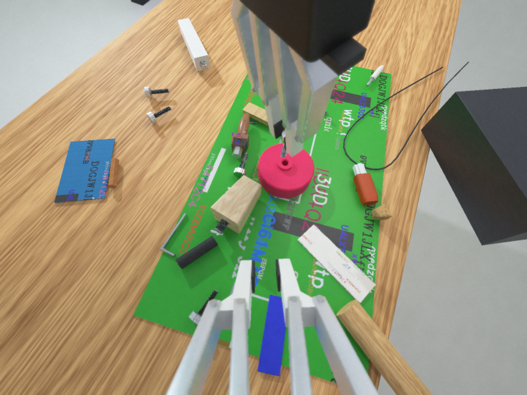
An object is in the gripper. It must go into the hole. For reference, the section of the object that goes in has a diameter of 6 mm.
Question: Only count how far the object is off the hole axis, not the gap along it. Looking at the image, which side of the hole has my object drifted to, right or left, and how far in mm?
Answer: Left, 3.9 mm
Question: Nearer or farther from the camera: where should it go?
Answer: farther
